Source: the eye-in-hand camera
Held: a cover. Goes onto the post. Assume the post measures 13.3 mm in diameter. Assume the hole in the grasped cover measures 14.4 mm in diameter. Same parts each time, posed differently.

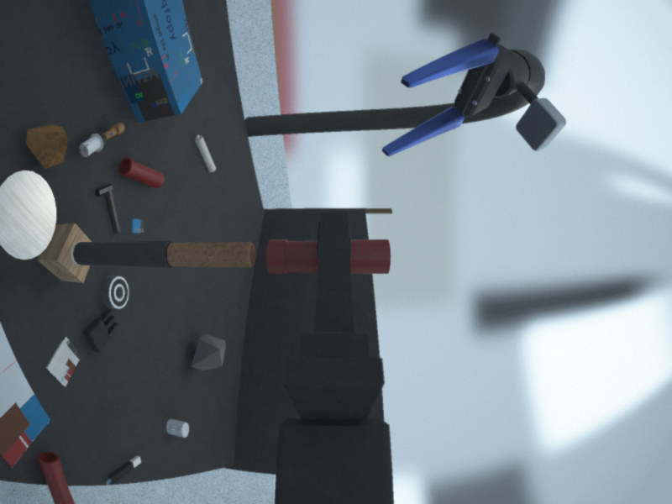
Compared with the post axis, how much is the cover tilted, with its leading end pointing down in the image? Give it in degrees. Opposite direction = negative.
-0.2
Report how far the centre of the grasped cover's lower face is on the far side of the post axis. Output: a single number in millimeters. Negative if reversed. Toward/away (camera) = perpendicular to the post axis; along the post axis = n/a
4.7
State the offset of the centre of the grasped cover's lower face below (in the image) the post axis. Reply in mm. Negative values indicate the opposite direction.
0.9

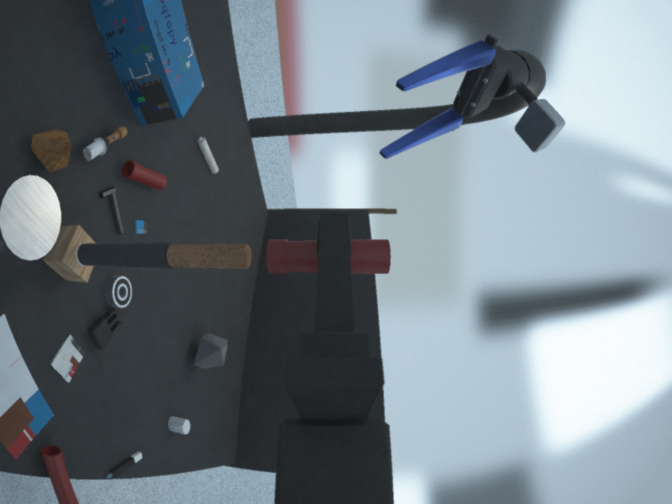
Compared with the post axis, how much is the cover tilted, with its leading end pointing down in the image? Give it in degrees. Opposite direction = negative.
0.0
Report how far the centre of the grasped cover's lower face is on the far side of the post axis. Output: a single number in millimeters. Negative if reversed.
0.0
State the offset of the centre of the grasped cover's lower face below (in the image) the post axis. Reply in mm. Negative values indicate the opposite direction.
0.0

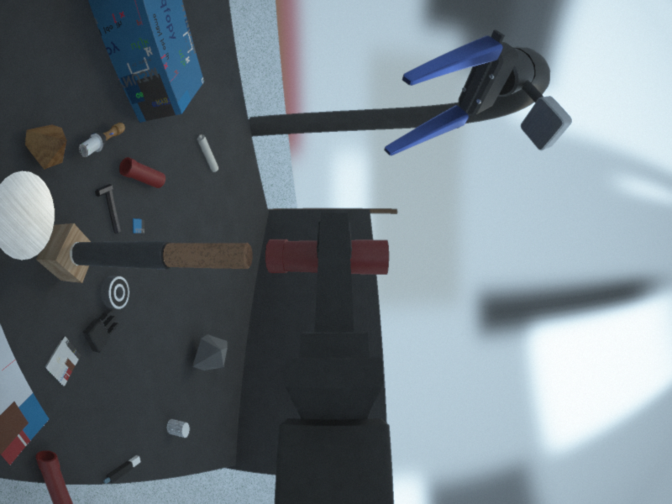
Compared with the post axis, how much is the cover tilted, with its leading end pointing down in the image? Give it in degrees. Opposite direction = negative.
-0.5
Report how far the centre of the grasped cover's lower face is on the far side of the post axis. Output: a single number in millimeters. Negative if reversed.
10.1
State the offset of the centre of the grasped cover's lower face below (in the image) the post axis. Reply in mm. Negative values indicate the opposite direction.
0.0

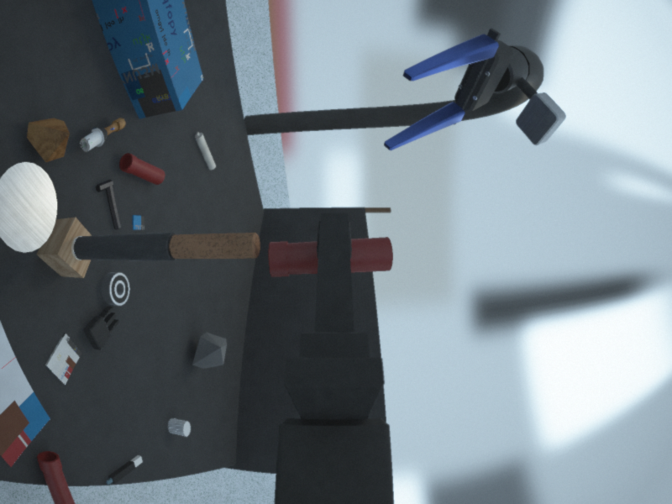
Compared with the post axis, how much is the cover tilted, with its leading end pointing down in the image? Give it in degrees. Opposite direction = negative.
2.0
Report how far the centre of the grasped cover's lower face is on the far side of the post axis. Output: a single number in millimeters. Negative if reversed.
2.6
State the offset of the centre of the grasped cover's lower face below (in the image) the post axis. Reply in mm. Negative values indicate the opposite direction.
7.3

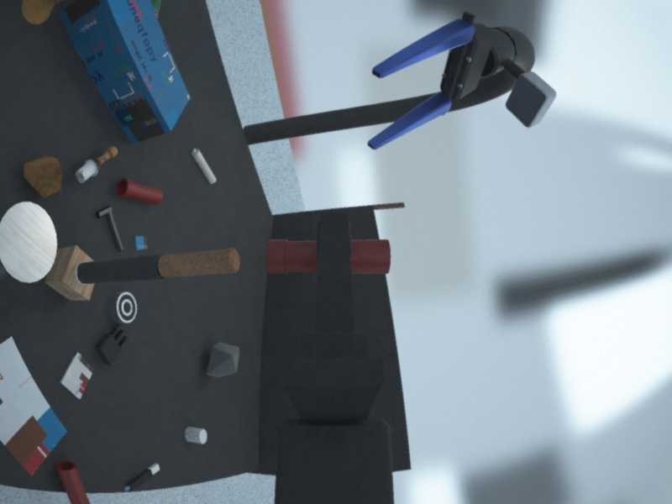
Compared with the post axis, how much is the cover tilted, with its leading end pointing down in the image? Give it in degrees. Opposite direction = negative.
-5.2
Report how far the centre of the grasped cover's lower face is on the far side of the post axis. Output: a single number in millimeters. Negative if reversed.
2.5
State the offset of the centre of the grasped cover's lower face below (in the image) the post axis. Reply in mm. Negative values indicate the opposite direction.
-0.4

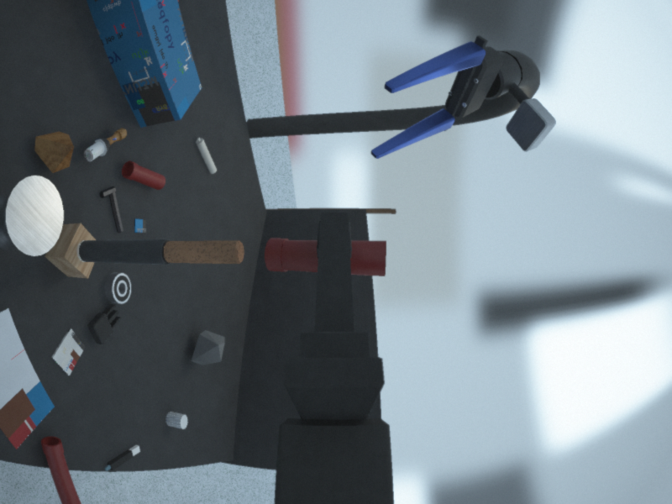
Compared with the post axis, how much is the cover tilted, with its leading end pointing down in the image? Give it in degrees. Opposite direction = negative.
-1.9
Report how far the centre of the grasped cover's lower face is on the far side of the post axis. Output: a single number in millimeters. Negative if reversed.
-1.3
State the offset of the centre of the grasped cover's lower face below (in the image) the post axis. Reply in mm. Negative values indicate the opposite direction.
1.2

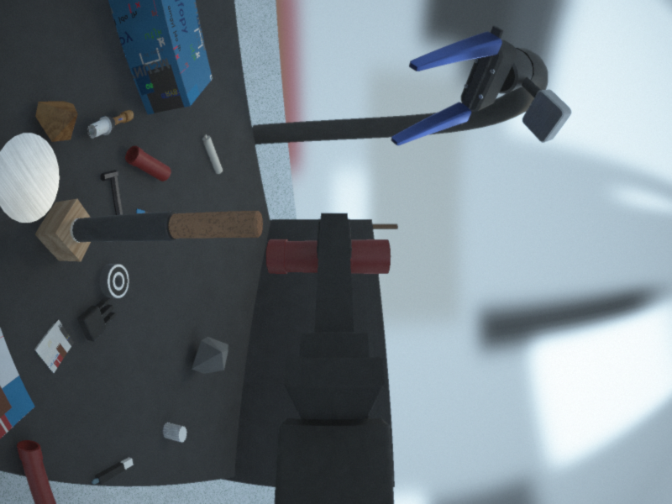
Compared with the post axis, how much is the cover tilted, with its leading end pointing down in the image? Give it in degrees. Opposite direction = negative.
0.0
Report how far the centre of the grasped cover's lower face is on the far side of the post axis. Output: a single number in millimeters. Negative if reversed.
12.2
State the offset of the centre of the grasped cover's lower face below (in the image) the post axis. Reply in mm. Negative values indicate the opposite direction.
16.6

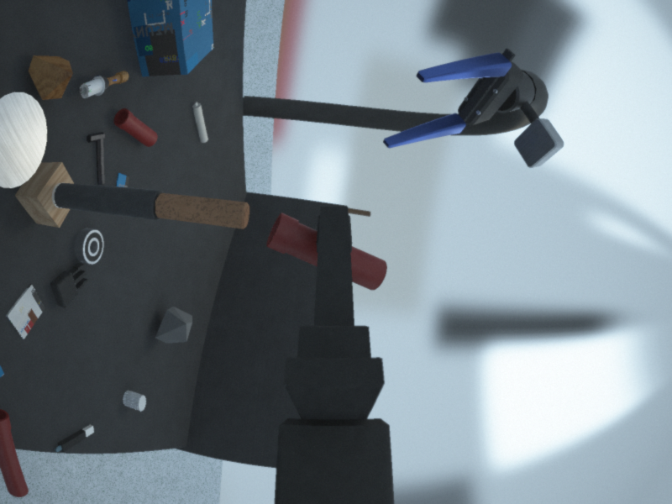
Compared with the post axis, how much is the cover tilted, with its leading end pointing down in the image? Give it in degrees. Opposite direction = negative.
-16.3
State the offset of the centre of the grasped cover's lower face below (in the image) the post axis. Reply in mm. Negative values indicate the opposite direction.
4.9
